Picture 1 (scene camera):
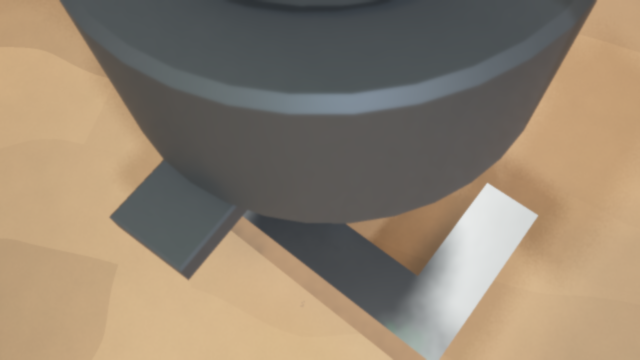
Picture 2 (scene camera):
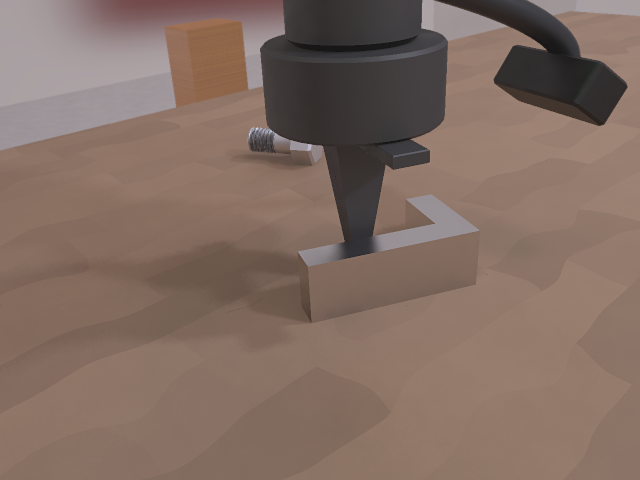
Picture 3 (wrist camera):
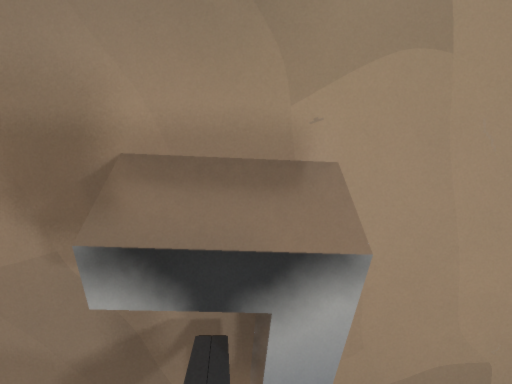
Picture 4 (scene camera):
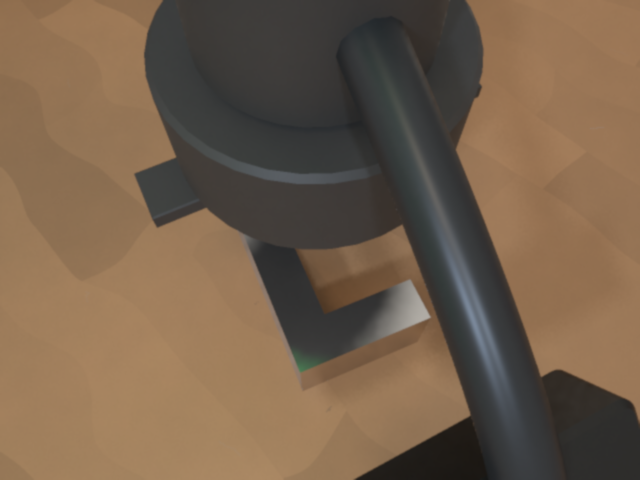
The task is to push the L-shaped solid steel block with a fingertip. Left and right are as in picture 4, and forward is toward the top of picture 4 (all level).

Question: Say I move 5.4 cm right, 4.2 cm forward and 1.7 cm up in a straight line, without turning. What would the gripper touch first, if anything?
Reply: Nothing
